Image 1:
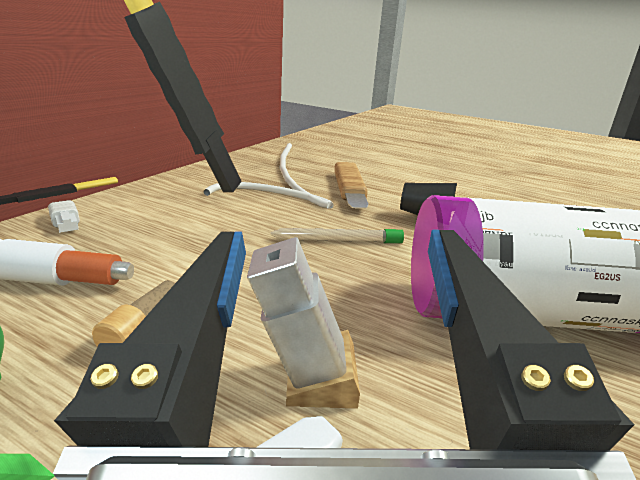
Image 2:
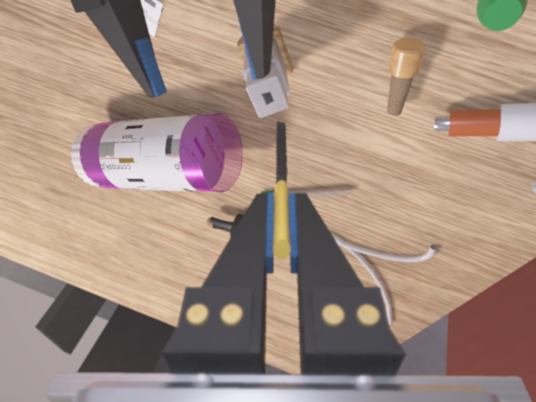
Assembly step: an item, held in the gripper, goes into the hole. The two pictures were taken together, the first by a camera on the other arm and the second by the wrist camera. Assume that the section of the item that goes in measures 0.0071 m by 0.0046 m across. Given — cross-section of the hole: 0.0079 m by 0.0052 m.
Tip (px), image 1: [232, 187]
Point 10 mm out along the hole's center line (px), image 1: [263, 232]
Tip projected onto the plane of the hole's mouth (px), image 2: [277, 100]
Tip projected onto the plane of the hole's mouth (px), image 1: [262, 254]
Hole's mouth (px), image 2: [268, 98]

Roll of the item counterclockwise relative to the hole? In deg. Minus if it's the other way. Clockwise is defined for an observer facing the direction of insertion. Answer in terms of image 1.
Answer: -23

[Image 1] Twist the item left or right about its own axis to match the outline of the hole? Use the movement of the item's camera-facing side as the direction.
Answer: Right
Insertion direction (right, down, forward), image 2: [-0.04, -0.68, 0.73]

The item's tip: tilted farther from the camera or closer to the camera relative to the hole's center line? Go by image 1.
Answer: Farther
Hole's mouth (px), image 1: [273, 255]
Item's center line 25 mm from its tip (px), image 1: [199, 123]
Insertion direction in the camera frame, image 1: [0.32, 0.85, 0.42]

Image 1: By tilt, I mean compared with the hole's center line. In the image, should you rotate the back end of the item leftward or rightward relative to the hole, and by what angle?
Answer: Rightward, 2°

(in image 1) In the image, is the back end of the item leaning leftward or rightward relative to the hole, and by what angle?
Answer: Leftward, 2°

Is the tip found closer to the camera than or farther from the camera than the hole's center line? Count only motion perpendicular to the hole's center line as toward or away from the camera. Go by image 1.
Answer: Farther

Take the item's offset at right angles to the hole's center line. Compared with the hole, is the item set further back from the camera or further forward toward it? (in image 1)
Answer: Further back
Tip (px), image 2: [280, 127]
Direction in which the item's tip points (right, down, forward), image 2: [0.03, -0.57, 0.82]
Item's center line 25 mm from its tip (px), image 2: [281, 149]

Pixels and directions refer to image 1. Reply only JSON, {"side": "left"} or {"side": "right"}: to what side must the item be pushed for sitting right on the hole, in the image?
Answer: {"side": "right"}
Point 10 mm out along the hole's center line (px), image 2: [268, 106]

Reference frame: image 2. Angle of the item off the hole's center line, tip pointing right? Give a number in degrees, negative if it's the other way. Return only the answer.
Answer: +3

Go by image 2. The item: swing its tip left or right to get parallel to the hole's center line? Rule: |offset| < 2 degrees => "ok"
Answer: Left
